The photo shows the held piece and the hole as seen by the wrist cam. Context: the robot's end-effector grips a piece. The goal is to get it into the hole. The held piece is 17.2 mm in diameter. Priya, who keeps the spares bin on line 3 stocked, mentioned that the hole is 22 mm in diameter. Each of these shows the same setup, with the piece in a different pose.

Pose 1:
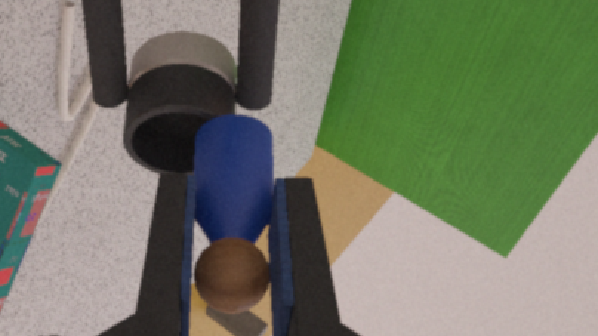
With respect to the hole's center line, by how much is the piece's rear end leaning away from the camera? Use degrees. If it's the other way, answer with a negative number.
0.0

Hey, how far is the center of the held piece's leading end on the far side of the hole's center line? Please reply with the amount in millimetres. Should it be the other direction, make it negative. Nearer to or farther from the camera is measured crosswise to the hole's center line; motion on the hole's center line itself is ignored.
-3.0

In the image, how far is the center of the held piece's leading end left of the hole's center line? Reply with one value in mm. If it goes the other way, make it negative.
-12.6

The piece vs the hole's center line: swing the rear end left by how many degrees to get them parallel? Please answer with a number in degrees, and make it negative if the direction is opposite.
0.0

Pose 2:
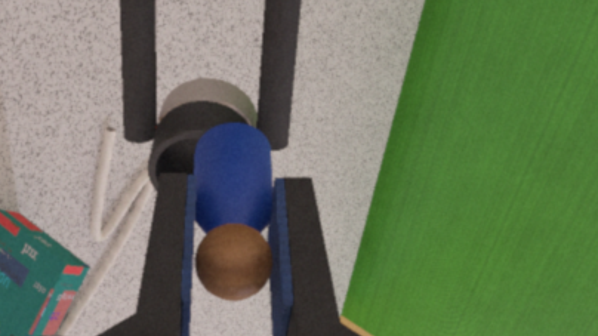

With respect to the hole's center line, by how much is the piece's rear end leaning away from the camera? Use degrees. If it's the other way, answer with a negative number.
-0.7

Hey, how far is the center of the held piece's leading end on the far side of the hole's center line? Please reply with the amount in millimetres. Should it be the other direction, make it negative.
-12.2

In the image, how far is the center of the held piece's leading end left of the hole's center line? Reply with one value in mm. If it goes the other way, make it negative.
-7.1

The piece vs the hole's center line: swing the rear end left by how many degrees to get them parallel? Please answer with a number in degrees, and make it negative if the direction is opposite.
4.5

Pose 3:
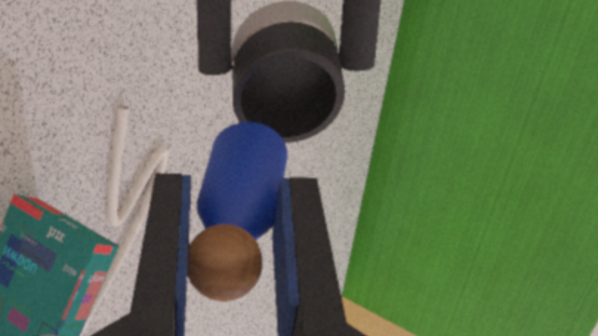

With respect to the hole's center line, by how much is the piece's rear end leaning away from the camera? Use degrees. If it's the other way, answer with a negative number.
0.4

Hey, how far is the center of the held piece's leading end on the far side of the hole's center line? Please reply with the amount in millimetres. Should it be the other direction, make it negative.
4.2

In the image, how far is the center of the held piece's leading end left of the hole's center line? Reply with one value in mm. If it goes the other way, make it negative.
9.3

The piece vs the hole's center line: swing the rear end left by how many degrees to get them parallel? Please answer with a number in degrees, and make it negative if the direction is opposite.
-9.6

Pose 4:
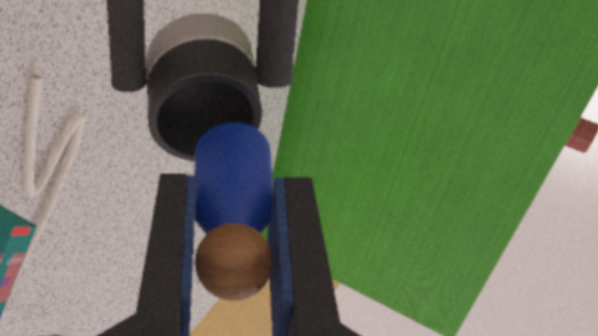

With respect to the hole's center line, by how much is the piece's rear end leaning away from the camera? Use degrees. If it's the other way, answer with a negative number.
-5.6

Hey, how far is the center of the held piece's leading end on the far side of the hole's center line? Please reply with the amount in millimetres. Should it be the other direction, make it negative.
7.5

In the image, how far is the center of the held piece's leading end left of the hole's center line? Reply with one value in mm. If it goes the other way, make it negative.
-5.4

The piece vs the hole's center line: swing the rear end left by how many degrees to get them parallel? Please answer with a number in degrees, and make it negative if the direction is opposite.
-4.4

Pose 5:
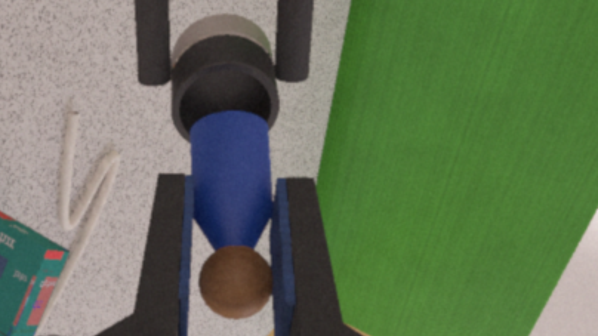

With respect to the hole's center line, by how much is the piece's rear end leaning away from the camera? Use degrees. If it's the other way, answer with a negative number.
25.4

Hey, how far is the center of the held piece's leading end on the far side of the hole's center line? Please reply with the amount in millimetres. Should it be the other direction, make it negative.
-5.1

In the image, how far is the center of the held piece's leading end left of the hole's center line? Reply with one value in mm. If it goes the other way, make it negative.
-0.6

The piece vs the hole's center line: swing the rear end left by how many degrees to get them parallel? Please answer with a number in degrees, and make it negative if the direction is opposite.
-1.6

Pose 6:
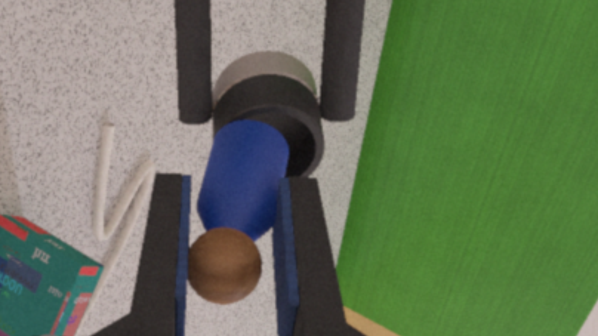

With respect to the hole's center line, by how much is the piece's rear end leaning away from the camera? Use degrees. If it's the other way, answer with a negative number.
3.0

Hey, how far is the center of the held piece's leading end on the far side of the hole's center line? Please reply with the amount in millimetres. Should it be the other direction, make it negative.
-4.1

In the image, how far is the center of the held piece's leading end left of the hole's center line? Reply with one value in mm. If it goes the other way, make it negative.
3.9

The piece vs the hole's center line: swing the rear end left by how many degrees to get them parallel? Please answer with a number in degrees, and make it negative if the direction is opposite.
-10.6

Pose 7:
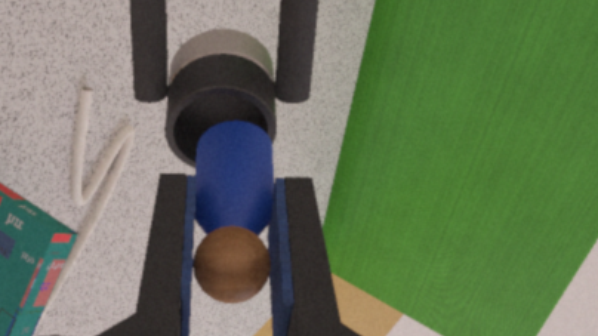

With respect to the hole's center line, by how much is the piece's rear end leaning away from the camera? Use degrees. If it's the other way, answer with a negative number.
-1.0

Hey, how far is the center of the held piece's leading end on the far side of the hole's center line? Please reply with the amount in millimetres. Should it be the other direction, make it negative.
1.1

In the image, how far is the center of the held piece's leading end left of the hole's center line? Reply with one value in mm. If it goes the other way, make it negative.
-3.4

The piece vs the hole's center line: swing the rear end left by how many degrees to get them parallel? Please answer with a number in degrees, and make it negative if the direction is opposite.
-1.1
